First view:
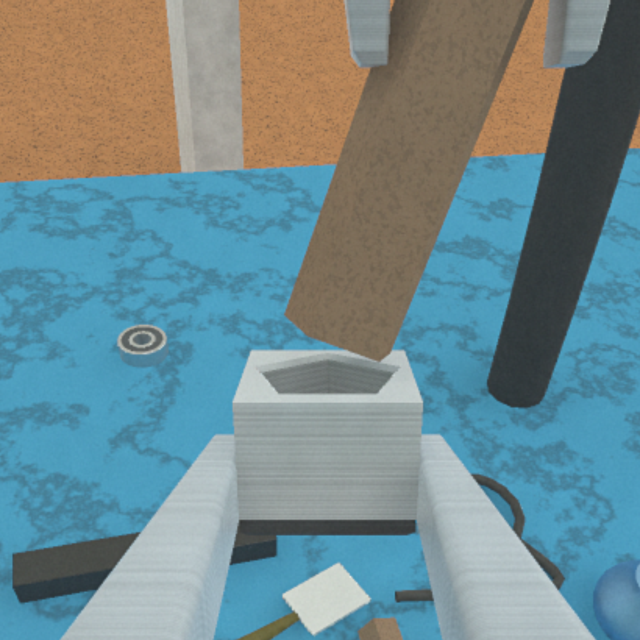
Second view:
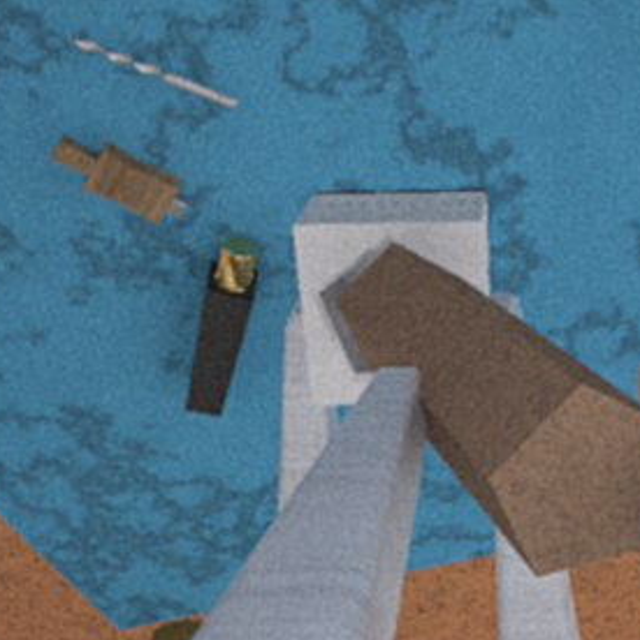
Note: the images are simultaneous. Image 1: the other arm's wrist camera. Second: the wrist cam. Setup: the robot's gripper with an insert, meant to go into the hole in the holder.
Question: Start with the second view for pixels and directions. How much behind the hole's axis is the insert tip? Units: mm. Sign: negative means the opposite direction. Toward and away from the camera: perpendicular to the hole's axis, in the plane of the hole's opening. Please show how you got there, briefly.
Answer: The second view: tip at [402, 309], hole at [394, 316]
The first view: tip at [339, 338], hole at [327, 373]
Let g be the gap along the axis, d the offset away from the second view's camera, and s the offset to the right in the second view
s ≈ 0.9 mm
In the second view it looks -1.6 mm out along the axis: 0.35 g + 0.94 d - 0.01 s = -1.6
In the first view it looks 6.4 mm out along the axis: 0.96 g - 0.27 d - 0.1 s = 6.4
Solving: g = 5.7 mm, d = -3.8 mm
So: -3.8

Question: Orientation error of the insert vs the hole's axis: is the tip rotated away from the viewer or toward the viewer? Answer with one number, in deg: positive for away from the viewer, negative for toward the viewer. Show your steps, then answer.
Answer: Tip at [402, 309]
50 mm back along its center line: [506, 407]
If it were straight, that would be at [361, 444]
The difference has a component of 65.7 px toward the viewer
At about 7.43 px/mm, that's 65.7 / 7.43 = 8.8 mm
Its back end leans asin(8.8 / 50) = 10° that way, so its tip points away from the viewer
So: 10

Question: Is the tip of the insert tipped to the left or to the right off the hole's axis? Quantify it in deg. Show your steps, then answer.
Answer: Tip at [402, 309]
50 mm back along its center line: [506, 407]
If it were straight, that would be at [361, 444]
The difference has a component of 127.6 px to the right
At about 8.24 px/mm, that's 127.6 / 8.24 = 15.5 mm
Its back end leans asin(15.5 / 50) = 18° that way, so its tip points to the left
So: Left, 18°

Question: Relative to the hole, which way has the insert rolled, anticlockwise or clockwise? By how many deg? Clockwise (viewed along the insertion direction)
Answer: Anticlockwise, 3°
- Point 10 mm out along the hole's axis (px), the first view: [327, 318]
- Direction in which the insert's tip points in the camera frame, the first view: [-0.35, 0.88, 0.32]
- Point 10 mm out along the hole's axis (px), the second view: [387, 337]
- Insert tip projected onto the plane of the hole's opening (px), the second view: [405, 298]
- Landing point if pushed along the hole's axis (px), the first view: [339, 368]
